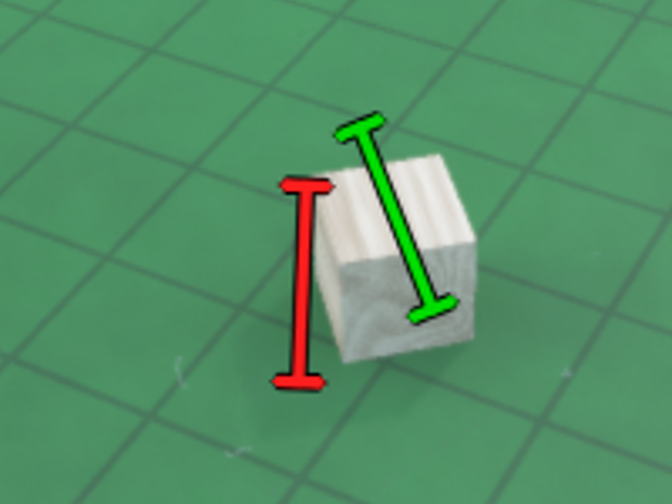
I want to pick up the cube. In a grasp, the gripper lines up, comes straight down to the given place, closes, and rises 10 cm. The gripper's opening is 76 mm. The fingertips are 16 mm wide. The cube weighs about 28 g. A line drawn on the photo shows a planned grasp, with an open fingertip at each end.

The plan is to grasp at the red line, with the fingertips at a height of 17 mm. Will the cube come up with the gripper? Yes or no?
No
